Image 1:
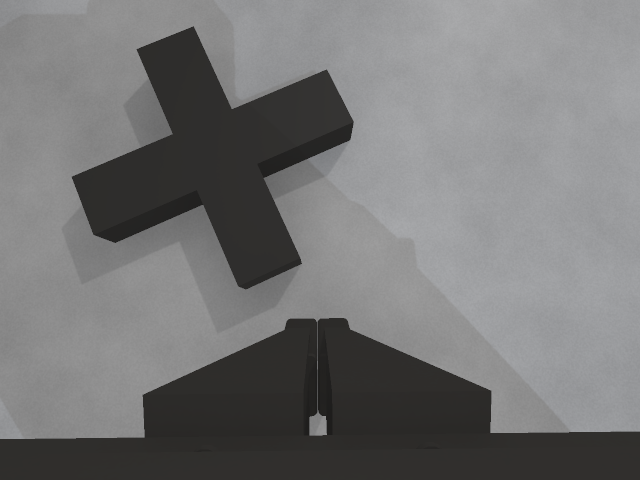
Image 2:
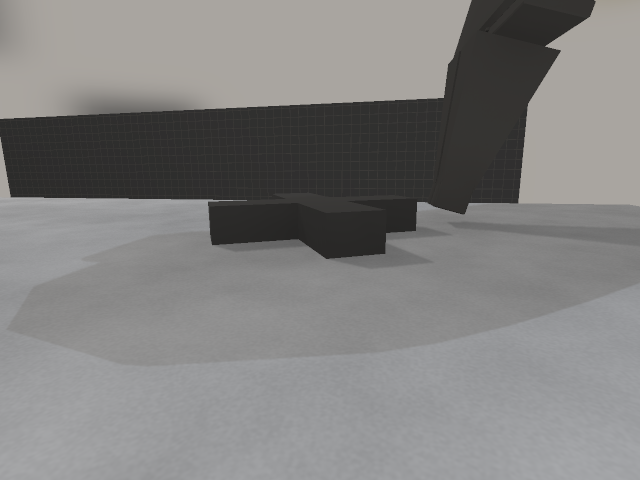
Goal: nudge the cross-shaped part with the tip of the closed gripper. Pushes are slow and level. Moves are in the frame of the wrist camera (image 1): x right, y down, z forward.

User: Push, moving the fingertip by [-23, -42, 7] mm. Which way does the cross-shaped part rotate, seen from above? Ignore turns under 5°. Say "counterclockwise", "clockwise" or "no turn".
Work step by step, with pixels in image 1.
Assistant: The push goes from [317, 342] to [256, 226].
In image 1, it goes mostly up.
The center of mass is at [219, 157].
The push's line passes through the center of mass.
Pushing up, through the center of mass, slides it with almost no turn.
Answer: no turn
